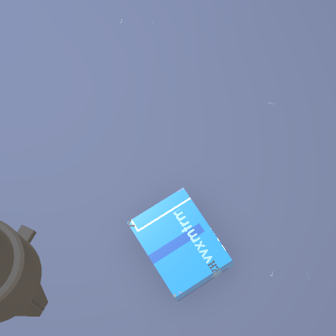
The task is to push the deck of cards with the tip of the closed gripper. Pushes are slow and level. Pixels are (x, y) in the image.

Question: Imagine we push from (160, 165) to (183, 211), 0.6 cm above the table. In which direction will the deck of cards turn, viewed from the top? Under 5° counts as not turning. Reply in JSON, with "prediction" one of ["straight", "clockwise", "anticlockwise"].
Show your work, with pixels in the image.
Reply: In the image, it goes mostly down.
The center of mass is at (180, 243).
The push's line passes right of the center of mass.
Pushing down, right of the center of mass, turns it clockwise.
Answer: {"prediction": "clockwise"}
